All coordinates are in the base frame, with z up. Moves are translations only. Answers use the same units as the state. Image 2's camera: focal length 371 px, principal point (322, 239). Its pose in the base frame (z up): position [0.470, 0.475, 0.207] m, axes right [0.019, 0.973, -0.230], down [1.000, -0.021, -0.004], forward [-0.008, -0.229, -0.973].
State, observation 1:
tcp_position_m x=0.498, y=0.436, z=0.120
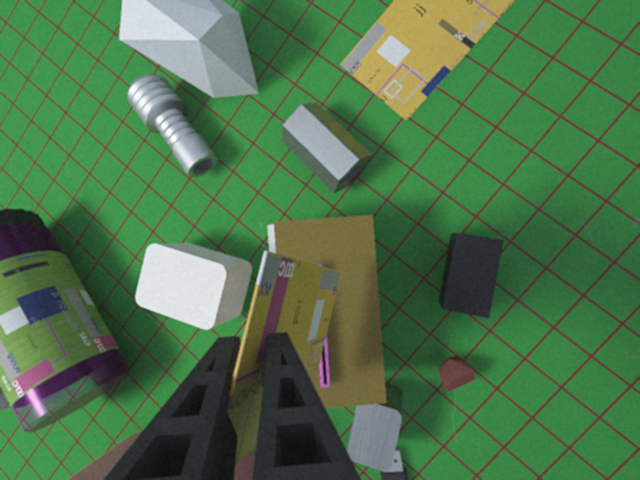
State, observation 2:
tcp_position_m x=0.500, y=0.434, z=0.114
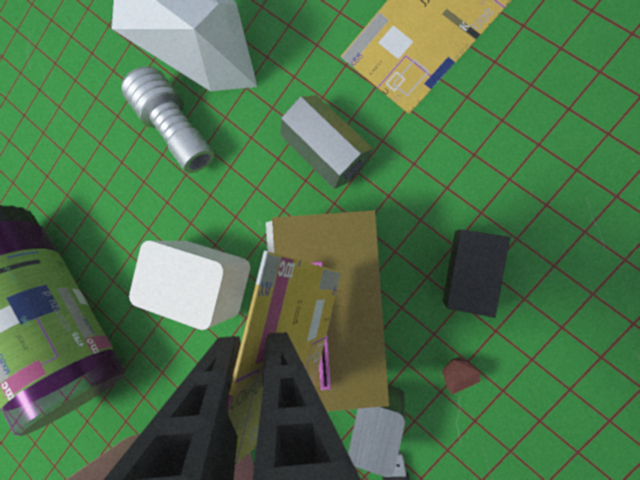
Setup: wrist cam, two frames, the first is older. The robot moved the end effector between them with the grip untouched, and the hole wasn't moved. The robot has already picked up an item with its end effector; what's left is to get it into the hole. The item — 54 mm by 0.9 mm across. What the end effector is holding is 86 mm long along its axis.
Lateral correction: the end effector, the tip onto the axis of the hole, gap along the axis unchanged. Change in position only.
x=-0.002, y=-0.002, z=0.001
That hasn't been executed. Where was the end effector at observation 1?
x=0.498, y=0.436, z=0.120
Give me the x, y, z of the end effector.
x=0.500, y=0.434, z=0.114
